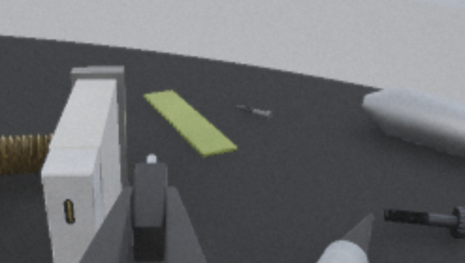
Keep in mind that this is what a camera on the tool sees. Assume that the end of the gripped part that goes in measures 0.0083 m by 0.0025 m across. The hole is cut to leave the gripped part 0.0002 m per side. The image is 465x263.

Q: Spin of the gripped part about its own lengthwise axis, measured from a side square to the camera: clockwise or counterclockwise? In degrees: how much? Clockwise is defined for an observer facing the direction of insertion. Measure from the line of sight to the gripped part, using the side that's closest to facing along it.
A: counterclockwise, 3°
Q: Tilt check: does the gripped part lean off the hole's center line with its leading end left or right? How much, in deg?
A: 0°
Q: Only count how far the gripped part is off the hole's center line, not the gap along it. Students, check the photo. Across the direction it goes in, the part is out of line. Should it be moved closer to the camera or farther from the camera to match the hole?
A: Farther
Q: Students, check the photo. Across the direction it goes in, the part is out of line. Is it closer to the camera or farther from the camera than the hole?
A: Closer
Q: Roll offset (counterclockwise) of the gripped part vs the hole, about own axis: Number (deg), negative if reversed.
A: 0
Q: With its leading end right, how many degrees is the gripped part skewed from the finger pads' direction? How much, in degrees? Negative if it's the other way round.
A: 0
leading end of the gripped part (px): (152, 168)
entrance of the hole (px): (69, 212)
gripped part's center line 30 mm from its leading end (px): (148, 235)
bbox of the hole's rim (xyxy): [63, 199, 75, 224]
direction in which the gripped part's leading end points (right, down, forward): [0.00, -0.54, 0.84]
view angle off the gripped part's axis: 29°
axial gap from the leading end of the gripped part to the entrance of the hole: 1 mm
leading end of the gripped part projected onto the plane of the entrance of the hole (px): (152, 166)
